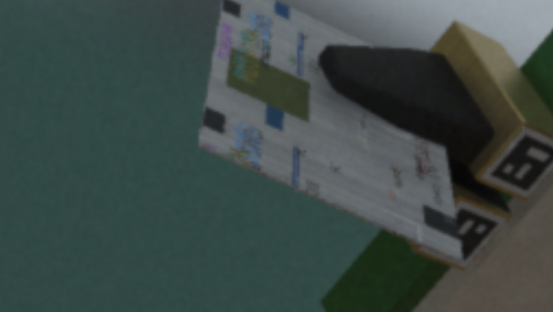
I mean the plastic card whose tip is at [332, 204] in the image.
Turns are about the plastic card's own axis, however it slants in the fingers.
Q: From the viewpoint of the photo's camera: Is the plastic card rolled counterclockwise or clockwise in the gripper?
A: Counterclockwise
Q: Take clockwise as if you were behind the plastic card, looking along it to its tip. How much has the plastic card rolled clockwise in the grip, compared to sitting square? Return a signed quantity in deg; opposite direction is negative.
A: 9.9
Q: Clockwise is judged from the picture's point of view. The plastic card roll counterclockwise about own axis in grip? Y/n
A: Yes
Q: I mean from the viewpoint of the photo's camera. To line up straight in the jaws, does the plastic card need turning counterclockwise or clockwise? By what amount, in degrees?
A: Clockwise, 9.9°
